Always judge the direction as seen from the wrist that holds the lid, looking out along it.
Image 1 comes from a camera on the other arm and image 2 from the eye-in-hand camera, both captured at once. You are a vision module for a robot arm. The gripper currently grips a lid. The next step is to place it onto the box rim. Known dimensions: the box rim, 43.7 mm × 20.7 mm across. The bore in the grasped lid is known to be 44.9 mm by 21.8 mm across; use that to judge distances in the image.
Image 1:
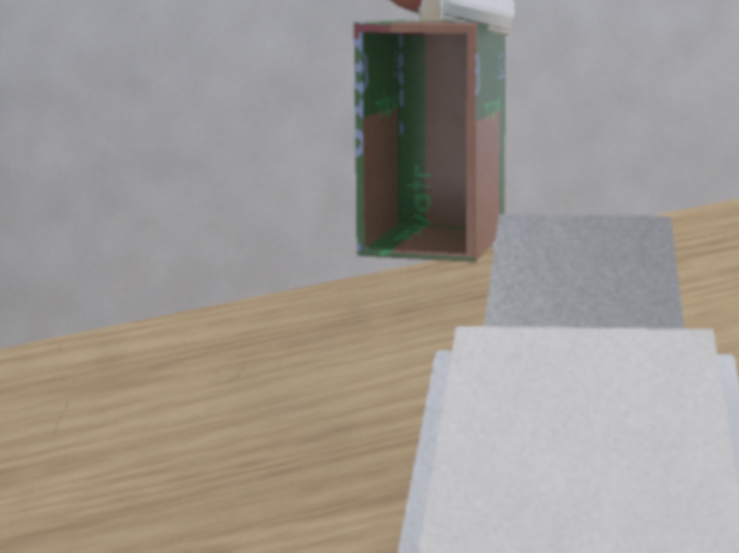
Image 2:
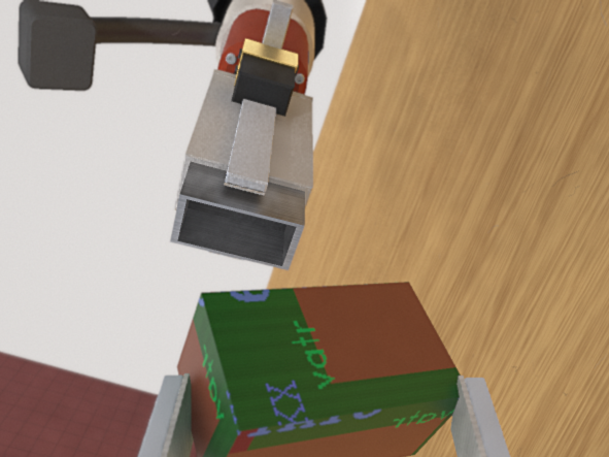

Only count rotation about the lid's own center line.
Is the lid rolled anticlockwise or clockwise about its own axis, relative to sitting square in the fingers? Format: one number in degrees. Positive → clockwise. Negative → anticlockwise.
21
